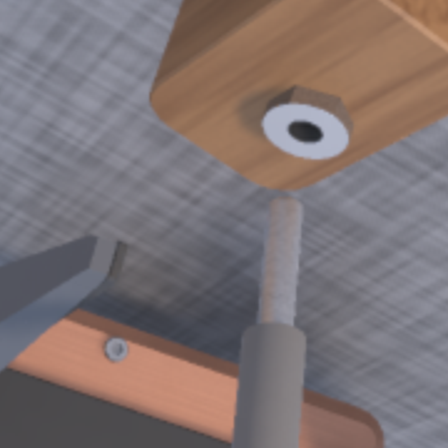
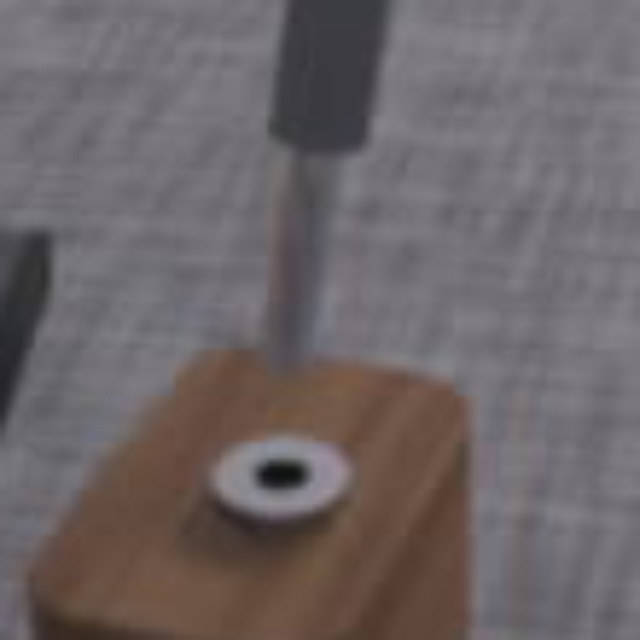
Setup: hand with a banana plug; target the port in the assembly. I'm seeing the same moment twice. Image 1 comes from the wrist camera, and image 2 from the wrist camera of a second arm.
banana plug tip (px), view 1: (285, 203)
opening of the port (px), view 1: (305, 131)
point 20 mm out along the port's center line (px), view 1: (259, 277)
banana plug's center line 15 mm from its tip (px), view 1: (276, 315)
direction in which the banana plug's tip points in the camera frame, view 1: [0.14, -0.91, 0.39]
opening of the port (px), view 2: (281, 475)
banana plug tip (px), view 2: (282, 369)
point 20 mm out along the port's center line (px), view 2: (271, 237)
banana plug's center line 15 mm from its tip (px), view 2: (312, 176)
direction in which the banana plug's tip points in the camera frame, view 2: [-0.16, 0.89, 0.42]
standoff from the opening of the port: 10 mm
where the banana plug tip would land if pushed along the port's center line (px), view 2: (287, 479)
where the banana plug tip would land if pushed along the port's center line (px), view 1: (307, 135)
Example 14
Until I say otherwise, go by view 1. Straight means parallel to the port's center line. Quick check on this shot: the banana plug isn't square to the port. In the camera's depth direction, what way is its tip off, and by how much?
Away from the camera, 4°
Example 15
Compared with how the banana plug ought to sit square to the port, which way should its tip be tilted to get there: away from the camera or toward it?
Toward it
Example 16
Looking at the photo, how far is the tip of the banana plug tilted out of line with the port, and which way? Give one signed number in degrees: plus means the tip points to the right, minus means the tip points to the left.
-10°
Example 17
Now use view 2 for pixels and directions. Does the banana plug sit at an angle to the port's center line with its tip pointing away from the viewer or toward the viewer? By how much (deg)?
6 deg toward
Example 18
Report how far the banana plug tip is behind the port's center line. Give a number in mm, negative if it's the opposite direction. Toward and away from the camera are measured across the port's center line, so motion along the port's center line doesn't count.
-1
